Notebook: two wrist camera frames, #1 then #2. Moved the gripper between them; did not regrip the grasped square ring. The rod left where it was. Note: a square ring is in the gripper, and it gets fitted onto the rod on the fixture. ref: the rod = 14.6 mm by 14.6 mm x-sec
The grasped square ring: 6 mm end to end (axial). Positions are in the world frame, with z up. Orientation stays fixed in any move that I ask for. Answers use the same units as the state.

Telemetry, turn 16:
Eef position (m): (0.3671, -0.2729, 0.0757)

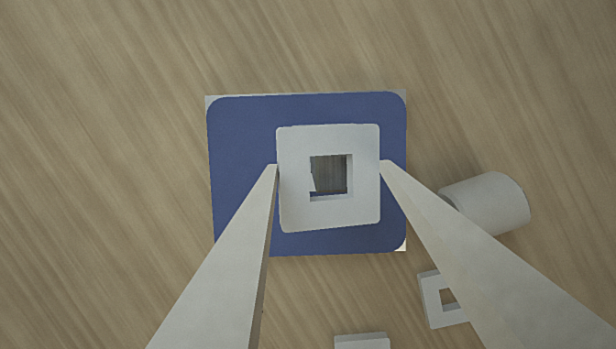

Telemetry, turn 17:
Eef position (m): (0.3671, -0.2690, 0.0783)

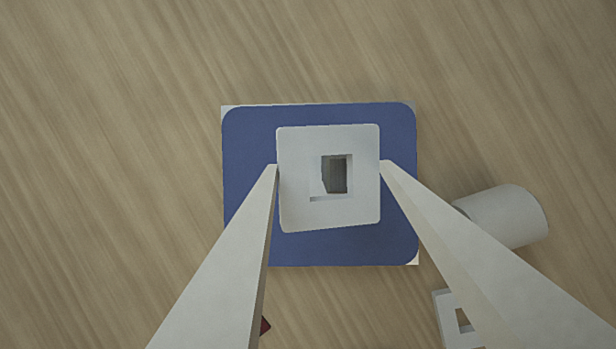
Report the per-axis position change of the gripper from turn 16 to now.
(0.0000, 0.0039, 0.0026)
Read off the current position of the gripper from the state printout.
(0.3671, -0.2690, 0.0783)
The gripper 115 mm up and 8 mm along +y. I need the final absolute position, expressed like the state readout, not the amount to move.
(0.3671, -0.2610, 0.1933)
